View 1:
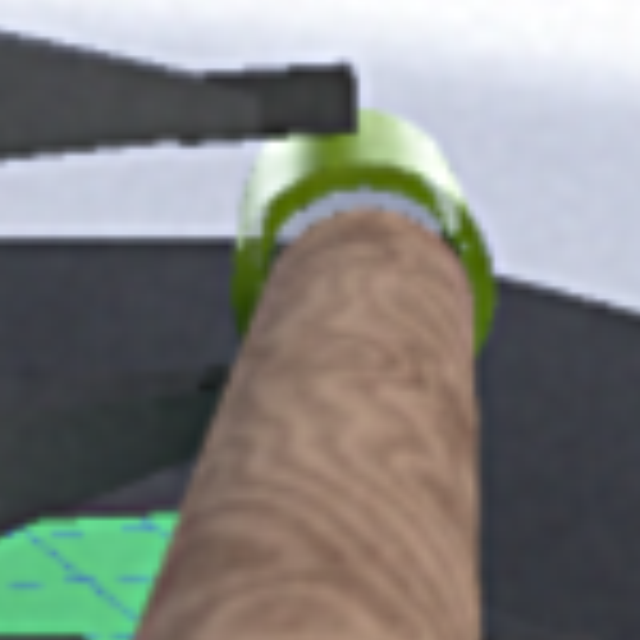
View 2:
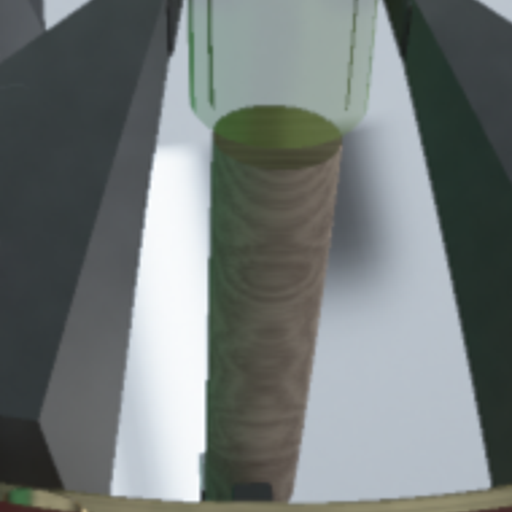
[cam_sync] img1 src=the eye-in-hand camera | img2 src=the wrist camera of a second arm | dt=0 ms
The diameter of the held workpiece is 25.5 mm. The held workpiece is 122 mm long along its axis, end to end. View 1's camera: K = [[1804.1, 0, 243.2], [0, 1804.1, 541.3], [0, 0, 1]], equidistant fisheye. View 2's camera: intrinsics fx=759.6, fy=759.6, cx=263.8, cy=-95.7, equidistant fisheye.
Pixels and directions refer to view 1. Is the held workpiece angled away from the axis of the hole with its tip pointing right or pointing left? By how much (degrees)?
5° right
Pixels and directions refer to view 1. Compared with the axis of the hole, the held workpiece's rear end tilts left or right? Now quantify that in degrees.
5° left
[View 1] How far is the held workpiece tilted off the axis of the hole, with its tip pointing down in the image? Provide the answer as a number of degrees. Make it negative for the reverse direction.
-2
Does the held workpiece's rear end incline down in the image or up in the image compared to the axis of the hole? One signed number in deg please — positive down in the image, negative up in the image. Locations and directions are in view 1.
2
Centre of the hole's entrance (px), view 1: [363, 292]
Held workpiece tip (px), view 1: [368, 310]
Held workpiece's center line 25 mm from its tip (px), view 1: [357, 373]
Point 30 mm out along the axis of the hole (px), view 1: [374, 354]
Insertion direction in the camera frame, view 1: [0.02, -0.36, 0.93]
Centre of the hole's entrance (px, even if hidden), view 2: [279, 95]
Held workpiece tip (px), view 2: [277, 135]
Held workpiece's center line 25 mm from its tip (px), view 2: [269, 234]
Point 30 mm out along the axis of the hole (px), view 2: [274, 213]
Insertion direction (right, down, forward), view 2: [0.02, -0.95, -0.32]
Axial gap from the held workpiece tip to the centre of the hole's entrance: 9.4 mm
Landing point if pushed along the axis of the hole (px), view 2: [278, 95]
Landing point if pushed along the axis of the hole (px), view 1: [365, 292]
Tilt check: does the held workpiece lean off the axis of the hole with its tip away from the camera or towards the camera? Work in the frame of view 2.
Away
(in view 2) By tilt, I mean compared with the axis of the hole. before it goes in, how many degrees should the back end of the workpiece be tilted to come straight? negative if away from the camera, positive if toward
-5°
